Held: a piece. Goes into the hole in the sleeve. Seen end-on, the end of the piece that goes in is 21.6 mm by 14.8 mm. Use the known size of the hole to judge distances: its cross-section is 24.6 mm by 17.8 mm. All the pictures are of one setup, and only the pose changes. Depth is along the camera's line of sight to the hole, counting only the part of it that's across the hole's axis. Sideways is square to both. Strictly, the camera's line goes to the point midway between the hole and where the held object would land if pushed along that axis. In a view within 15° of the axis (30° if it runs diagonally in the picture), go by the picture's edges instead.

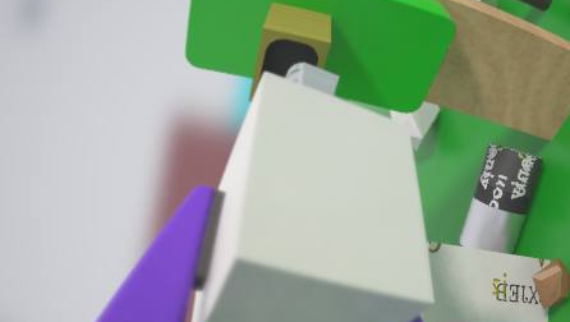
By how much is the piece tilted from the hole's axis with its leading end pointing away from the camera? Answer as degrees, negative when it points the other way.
-0.3
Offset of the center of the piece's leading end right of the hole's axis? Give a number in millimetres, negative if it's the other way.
6
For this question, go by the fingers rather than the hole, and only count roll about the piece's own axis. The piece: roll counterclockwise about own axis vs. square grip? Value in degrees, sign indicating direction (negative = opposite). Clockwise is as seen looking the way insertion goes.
0.0
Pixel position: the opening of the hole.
(287, 73)
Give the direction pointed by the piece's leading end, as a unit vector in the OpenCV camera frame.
[-0.02, -0.72, 0.69]

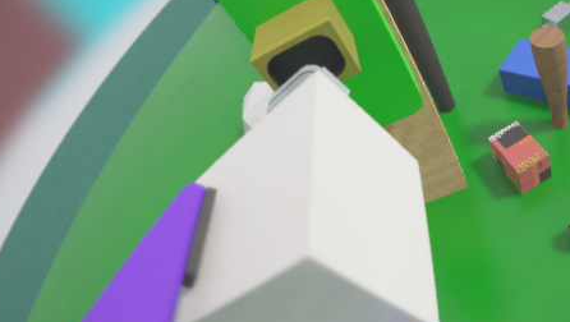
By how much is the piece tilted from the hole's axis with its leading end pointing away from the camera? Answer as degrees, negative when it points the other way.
4.3
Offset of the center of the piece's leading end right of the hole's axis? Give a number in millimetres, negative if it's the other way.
-1
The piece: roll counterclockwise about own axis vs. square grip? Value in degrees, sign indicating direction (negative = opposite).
-21.3
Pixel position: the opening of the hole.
(306, 66)
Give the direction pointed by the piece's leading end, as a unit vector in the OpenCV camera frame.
[-0.02, -0.71, 0.70]

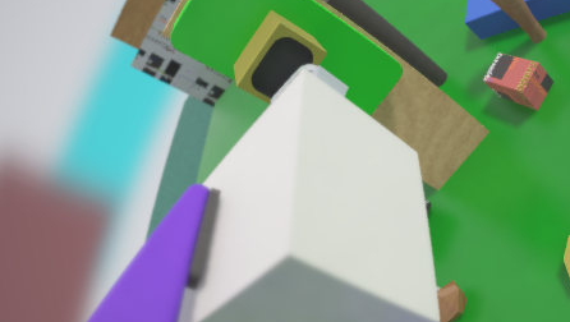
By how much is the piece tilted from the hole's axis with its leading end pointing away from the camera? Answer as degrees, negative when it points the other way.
-2.3
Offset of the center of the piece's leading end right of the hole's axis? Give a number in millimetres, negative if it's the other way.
3
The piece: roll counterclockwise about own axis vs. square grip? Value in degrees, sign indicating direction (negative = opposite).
-15.8
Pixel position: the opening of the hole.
(282, 69)
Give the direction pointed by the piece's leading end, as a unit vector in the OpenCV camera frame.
[-0.02, -0.71, 0.70]

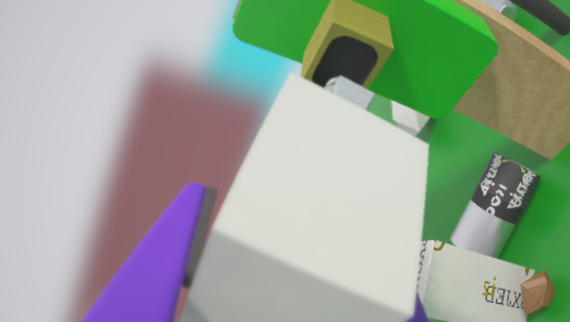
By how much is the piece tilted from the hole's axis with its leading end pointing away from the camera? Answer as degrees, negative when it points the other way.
8.6
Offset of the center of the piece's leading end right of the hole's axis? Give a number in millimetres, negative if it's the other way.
-1
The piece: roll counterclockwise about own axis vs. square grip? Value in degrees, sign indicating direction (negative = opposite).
-0.4
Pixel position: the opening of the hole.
(344, 68)
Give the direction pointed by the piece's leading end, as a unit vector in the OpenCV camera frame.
[0.16, -0.65, 0.74]
